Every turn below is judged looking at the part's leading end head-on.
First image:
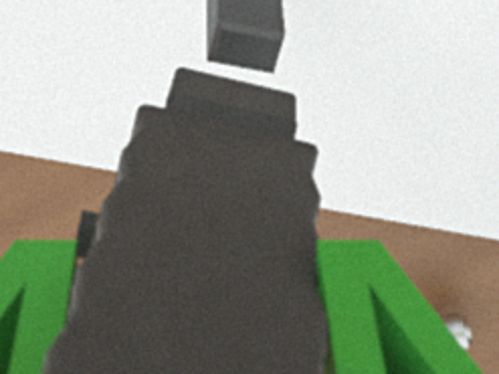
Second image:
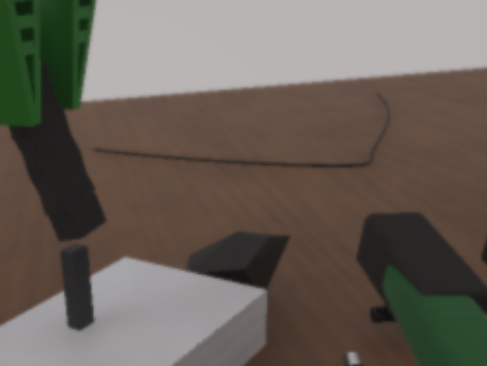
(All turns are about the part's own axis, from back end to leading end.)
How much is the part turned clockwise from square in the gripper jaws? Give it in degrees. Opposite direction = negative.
-13
